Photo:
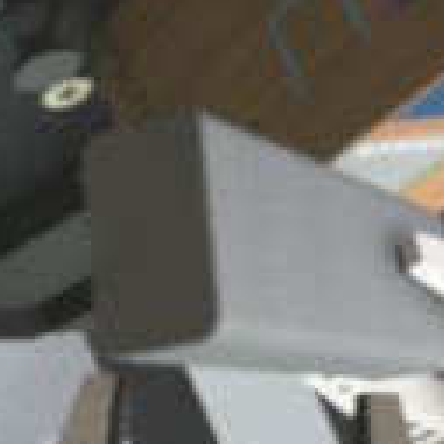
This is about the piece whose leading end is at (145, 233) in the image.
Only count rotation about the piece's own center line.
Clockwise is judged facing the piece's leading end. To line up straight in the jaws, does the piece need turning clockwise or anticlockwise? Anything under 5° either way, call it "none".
Anticlockwise
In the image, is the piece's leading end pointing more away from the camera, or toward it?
Toward
